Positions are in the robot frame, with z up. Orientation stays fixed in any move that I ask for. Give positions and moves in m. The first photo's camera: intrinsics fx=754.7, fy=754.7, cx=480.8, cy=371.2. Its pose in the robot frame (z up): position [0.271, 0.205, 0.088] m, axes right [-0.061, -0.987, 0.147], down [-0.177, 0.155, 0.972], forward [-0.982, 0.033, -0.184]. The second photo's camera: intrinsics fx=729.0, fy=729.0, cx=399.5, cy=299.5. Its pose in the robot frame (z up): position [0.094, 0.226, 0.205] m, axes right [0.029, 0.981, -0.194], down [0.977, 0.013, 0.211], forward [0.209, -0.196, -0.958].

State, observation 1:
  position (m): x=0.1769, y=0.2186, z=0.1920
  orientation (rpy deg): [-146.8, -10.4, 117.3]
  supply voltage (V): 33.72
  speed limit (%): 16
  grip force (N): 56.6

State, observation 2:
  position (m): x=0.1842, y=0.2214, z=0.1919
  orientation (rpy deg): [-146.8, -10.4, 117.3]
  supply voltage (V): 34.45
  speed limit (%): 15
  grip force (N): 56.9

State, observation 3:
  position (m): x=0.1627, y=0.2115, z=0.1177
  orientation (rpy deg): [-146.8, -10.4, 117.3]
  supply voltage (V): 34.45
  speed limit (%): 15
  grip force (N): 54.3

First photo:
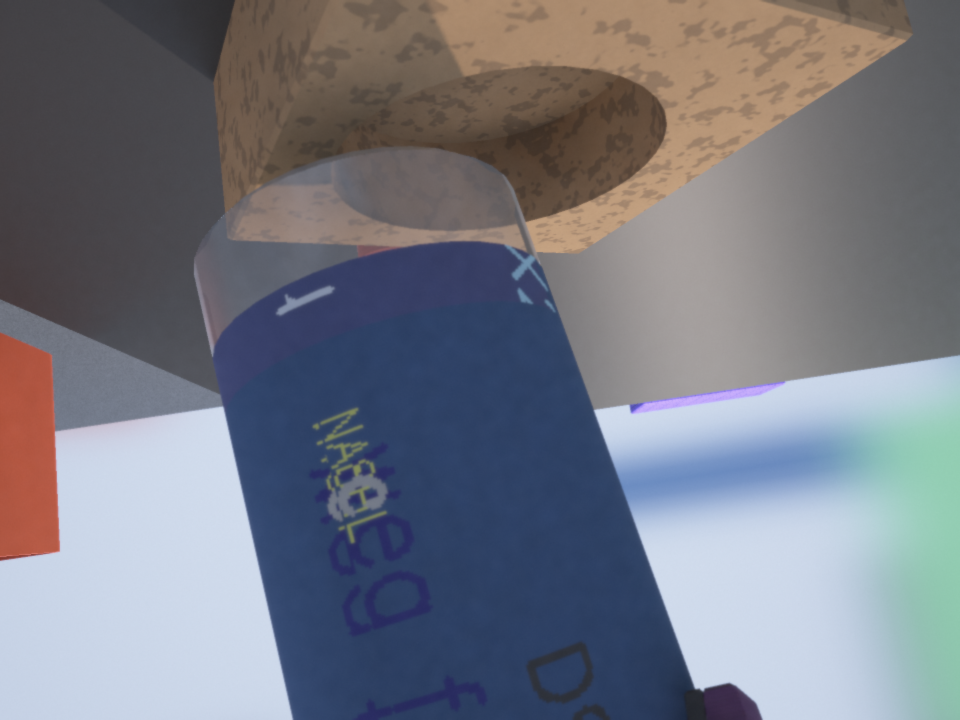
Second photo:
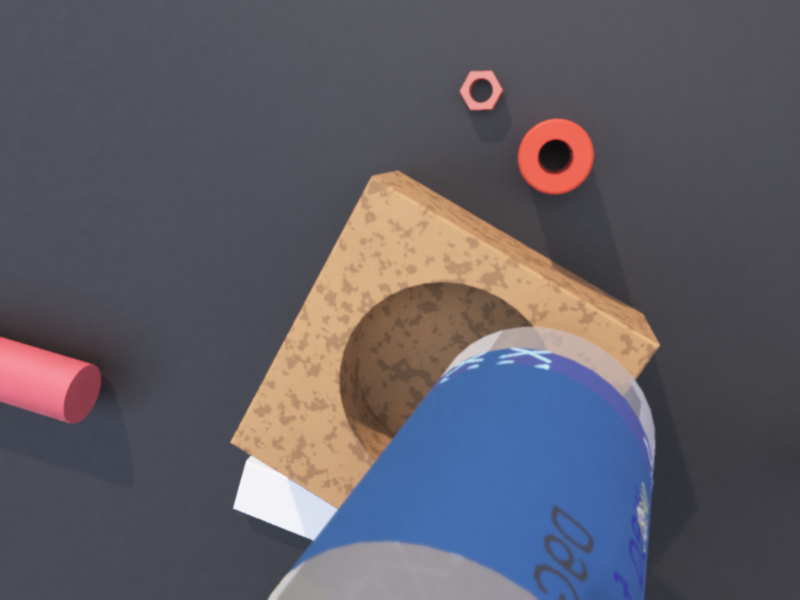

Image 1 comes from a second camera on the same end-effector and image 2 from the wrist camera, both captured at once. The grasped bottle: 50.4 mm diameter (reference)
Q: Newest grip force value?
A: 54.3 N

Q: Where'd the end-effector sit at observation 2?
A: x=0.1842, y=0.2214, z=0.1919

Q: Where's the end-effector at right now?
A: x=0.1627, y=0.2115, z=0.1177

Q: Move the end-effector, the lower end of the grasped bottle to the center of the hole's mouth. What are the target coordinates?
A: x=0.1580, y=0.1879, z=0.1072
